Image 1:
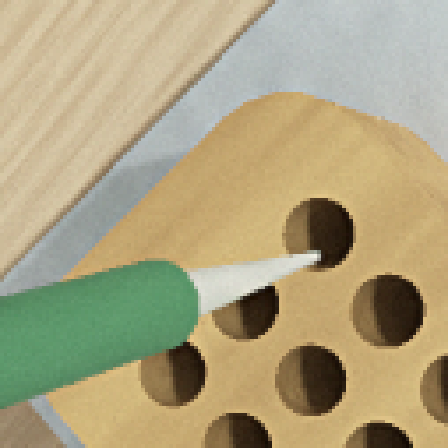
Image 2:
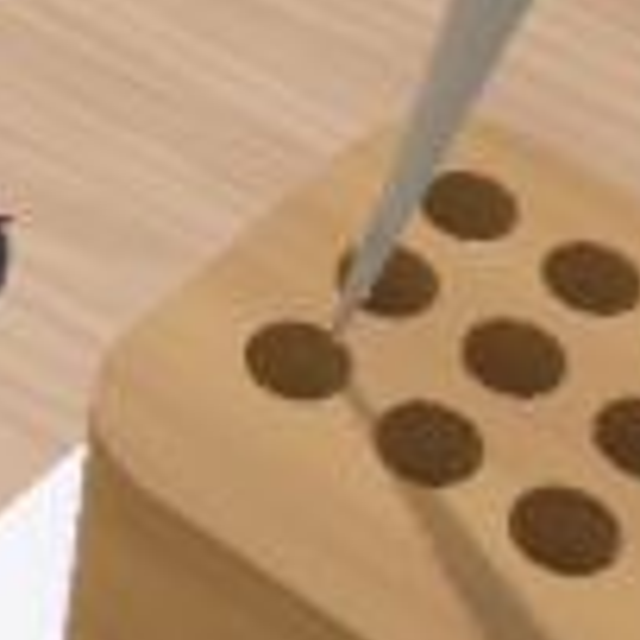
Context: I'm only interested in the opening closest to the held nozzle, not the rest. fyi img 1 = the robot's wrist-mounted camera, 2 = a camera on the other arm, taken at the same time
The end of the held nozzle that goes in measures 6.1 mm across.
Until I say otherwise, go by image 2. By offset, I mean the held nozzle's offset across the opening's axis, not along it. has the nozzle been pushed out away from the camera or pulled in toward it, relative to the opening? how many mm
pushed out away from the camera, 1.1 mm
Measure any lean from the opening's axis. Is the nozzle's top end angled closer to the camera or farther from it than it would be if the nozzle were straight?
It's angled closer to the camera.
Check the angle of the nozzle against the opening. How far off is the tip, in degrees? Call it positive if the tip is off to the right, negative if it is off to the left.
-8°
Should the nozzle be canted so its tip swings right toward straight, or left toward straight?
Right
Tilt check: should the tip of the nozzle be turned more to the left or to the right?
right
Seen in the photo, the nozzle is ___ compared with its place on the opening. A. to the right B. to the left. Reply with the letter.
A
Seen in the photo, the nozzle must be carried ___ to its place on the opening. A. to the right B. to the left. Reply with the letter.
B
